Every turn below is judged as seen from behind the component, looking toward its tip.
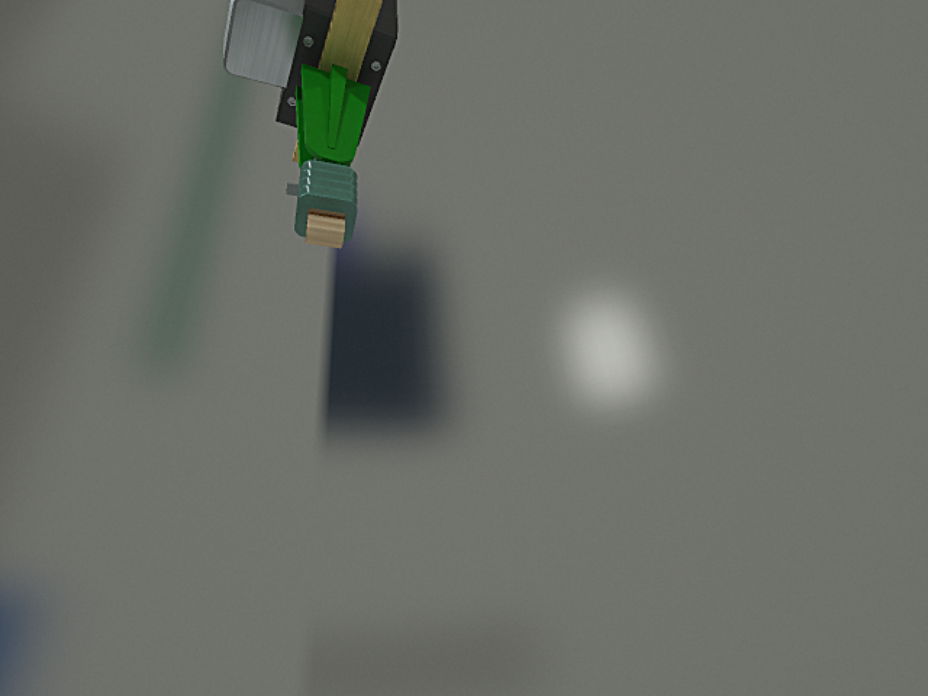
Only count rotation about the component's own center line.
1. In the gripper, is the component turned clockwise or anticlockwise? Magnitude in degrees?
Clockwise, 7°
